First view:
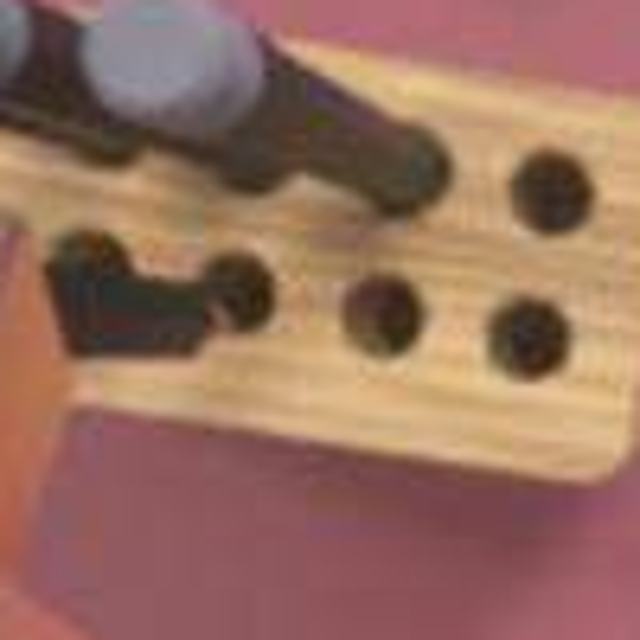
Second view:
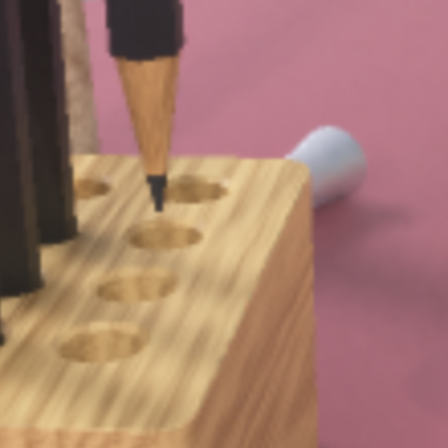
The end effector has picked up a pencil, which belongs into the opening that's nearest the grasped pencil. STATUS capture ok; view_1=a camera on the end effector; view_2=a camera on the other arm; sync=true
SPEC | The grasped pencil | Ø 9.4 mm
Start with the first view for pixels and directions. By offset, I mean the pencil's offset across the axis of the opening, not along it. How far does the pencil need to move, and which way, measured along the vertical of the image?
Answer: 3 mm toward the top

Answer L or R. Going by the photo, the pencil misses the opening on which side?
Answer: R

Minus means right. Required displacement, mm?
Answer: 2 mm

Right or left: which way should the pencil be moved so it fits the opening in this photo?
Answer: left
